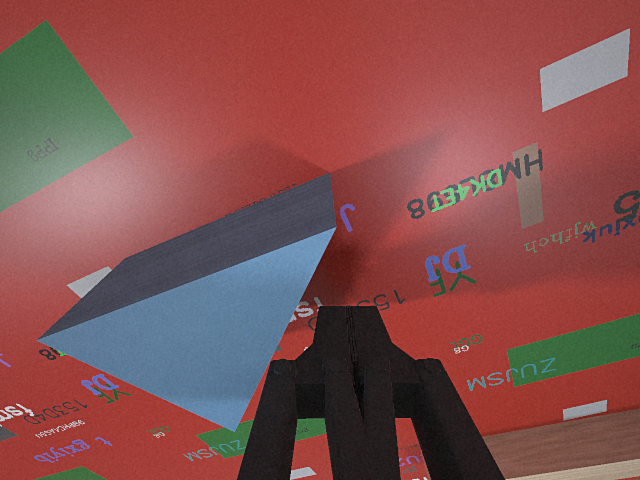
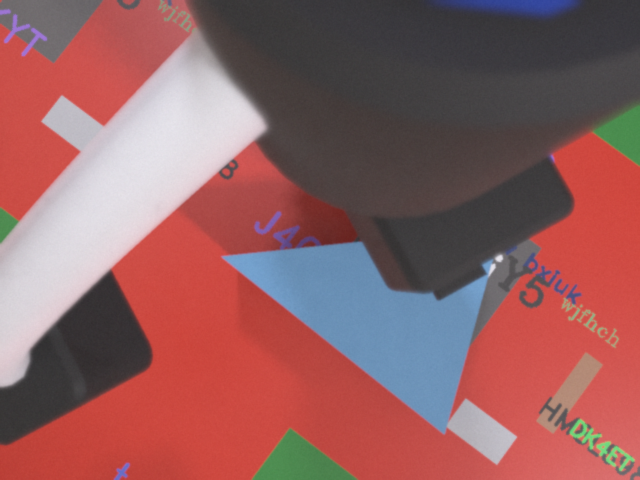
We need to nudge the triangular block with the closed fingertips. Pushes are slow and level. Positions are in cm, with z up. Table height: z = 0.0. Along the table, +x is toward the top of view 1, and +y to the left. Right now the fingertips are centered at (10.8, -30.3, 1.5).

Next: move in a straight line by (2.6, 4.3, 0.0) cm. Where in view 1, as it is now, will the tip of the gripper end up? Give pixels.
(221, 267)

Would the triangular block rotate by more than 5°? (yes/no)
yes
